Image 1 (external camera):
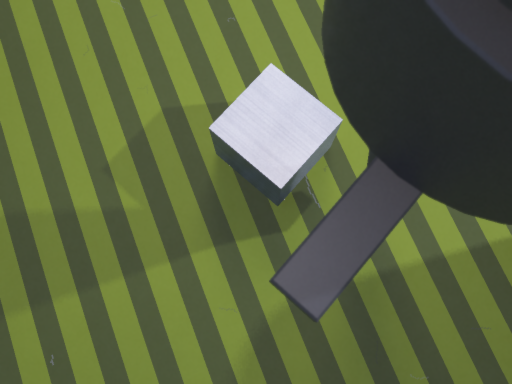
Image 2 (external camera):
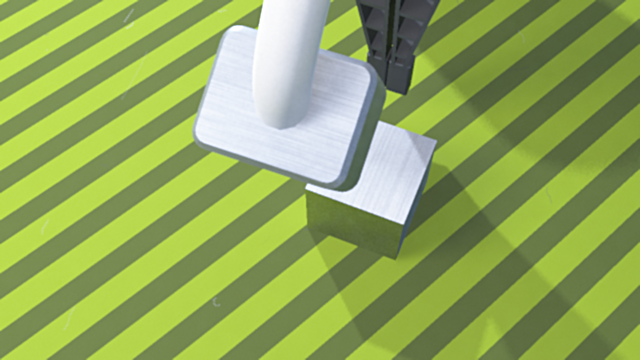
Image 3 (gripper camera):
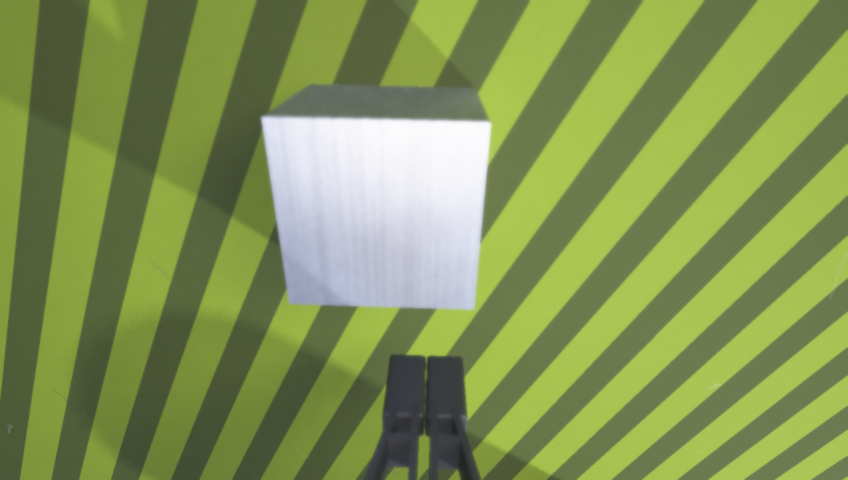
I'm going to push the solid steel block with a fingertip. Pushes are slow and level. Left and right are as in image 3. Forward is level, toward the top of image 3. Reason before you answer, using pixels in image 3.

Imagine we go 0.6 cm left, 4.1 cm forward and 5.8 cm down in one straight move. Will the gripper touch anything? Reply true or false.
Path of the gripper's tip: (426, 365) to (413, 150)
Height above the table: 2.3 cm to -3.5 cm
After 2.8 cm, a finger hits the table at (423, 276).
Answer: true
